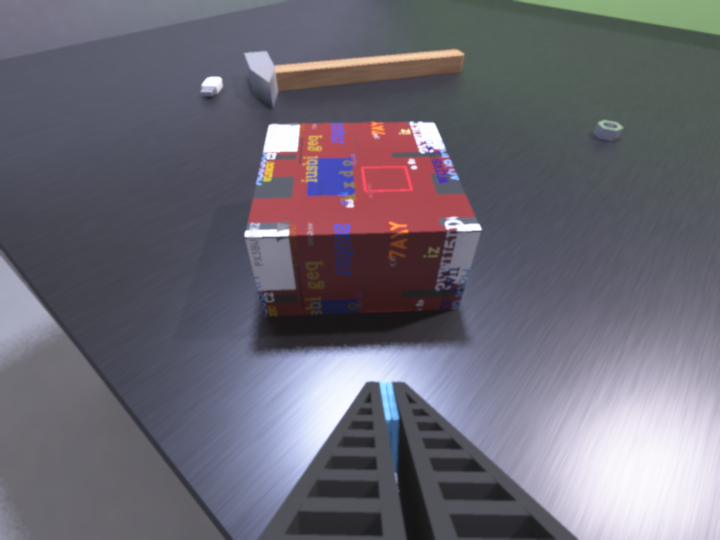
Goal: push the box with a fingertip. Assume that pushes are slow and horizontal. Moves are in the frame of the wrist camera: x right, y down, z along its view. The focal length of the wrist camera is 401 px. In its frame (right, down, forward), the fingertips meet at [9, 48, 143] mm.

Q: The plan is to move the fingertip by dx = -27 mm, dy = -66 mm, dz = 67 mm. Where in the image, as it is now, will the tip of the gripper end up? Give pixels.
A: [325, 236]

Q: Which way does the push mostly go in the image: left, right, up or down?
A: up

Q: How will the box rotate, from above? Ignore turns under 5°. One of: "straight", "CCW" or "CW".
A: CW
